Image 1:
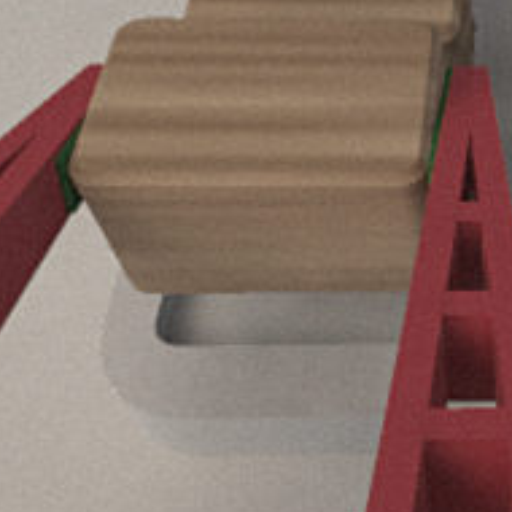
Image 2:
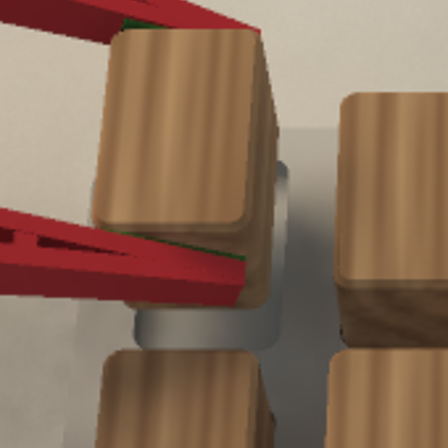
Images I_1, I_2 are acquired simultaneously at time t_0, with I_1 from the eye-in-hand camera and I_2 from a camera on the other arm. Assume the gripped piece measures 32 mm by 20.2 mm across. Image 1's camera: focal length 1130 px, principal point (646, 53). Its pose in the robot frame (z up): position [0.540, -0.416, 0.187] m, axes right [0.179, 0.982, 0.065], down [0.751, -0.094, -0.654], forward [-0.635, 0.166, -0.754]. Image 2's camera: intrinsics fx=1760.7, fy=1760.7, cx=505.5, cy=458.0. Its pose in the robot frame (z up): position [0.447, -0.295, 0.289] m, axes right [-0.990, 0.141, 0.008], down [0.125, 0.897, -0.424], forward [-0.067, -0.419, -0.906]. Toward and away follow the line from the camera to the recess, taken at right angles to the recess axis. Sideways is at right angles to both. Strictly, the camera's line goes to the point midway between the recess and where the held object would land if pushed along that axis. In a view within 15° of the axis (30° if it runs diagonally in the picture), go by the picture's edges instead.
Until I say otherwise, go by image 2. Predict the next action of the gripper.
It's lined up and straight, so push it straight in.
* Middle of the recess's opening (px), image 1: (315, 261)
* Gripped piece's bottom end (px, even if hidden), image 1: (301, 213)
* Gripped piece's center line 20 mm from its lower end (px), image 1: (266, 99)
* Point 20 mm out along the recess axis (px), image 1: (285, 160)
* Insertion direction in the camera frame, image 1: [-0.07, 0.65, 0.75]
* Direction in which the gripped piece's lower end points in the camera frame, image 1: [-0.06, 0.65, 0.76]
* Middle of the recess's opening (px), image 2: (212, 251)
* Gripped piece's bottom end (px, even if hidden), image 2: (202, 213)
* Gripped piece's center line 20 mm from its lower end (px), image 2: (179, 128)
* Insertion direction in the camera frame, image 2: [-0.01, 0.42, 0.91]
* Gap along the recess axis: 10 mm
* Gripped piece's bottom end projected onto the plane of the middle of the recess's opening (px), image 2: (213, 251)
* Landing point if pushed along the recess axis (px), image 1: (315, 261)
